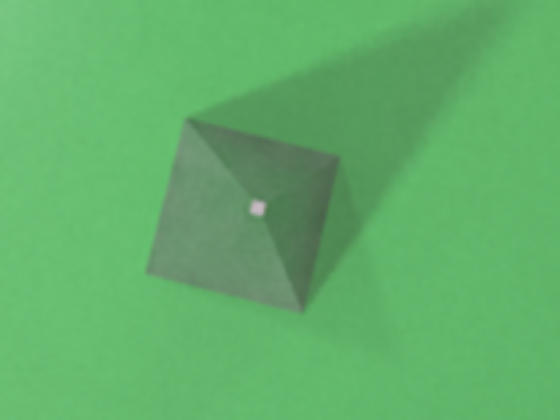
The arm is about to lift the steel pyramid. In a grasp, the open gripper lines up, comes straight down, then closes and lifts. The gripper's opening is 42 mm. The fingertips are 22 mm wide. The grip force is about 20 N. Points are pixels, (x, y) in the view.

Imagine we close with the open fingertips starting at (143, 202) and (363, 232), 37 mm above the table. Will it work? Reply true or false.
true
